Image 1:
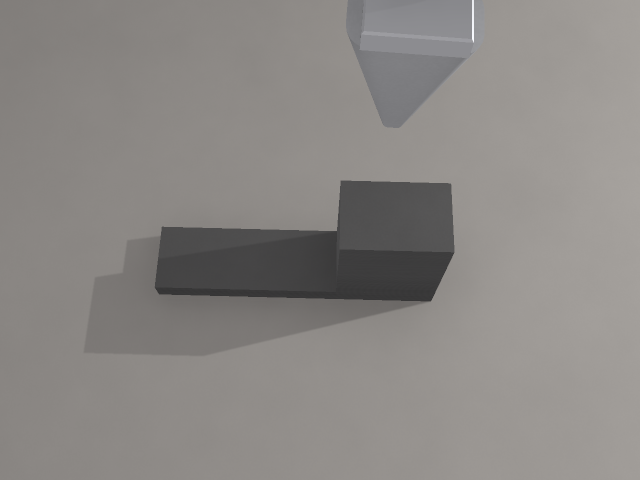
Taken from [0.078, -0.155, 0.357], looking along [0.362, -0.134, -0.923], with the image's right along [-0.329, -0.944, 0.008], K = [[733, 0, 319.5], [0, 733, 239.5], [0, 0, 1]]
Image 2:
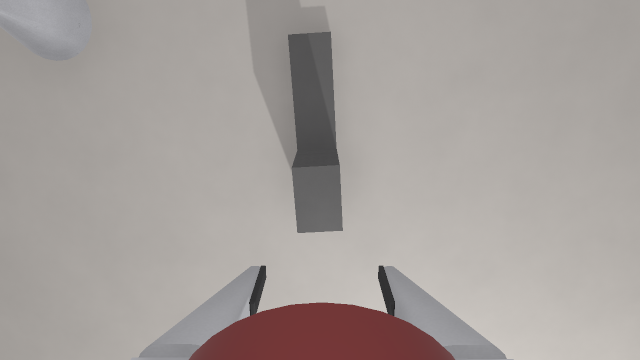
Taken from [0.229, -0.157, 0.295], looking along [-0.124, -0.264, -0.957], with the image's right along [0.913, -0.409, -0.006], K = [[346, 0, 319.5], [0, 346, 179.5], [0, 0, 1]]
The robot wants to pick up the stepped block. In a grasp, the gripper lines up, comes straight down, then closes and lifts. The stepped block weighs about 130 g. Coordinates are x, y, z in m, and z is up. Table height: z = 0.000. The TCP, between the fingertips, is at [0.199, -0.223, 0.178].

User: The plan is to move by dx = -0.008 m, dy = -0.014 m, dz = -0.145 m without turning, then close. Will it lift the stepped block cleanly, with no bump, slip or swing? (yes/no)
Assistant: yes

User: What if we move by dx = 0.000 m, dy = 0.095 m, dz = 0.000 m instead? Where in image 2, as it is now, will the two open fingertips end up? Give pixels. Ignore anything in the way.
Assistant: [130, 28] and [267, 27]

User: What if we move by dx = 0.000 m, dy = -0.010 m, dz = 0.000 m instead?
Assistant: [277, 290] and [386, 291]

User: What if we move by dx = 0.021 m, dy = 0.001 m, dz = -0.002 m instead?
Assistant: [315, 246] and [427, 246]

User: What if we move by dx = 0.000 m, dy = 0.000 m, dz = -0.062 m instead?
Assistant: [283, 210] and [360, 210]
